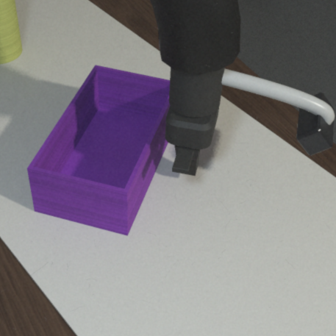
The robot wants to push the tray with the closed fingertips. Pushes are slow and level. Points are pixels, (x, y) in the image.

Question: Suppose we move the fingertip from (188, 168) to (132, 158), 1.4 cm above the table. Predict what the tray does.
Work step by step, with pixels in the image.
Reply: In the image, it goes mostly left.
The center of mass is at (110, 149). Projected to the push's height, it's at (110, 154).
The push's line passes through the center of mass.
Pushing left, through the center of mass, slides it with almost no turn.
Answer: It slides along with almost no turn.
